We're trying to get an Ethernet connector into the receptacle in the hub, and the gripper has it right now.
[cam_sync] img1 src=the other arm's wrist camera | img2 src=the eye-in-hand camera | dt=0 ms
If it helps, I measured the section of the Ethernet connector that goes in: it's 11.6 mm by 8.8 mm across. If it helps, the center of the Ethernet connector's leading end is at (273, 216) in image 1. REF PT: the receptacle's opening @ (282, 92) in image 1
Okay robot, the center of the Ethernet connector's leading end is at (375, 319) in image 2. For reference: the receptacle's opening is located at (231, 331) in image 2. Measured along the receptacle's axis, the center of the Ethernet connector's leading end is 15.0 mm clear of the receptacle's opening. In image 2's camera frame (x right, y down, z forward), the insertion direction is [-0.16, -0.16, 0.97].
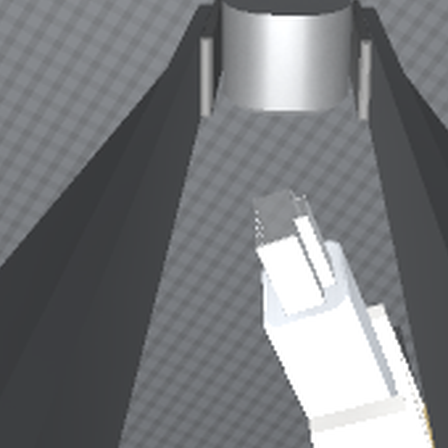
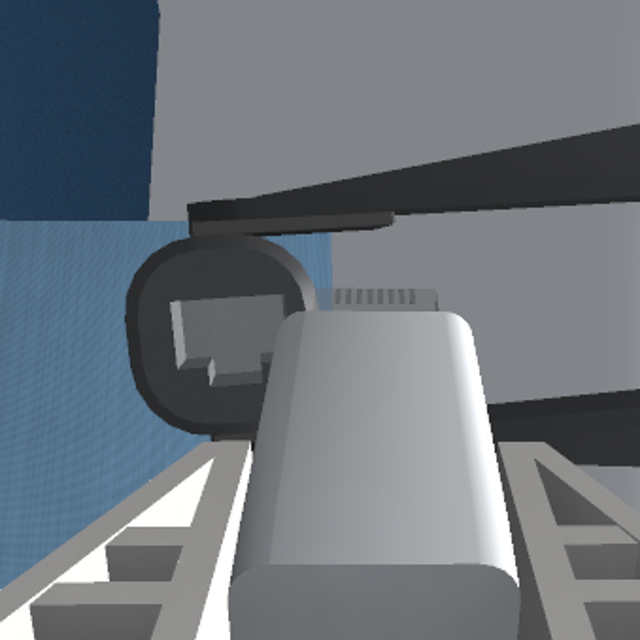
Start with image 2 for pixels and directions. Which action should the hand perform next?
Tilt the Ethernet connector's tail end 6.2° right and 20.7° up in the image, pivoting on its tip. Turn it 3.2° counterclockwise, as seen from its tail end. Shift the Ethernet connector 14 mm left and 2 mm down in the image. Then guide it straight in.
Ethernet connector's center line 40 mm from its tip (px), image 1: (347, 381)
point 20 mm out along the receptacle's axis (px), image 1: (280, 193)
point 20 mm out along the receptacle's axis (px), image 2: (226, 343)
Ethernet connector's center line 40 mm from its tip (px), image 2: (374, 564)
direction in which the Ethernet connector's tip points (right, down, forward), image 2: [-0.04, -0.50, 0.86]
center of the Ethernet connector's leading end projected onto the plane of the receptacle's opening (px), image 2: (360, 314)
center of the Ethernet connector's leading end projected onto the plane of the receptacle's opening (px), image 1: (275, 132)
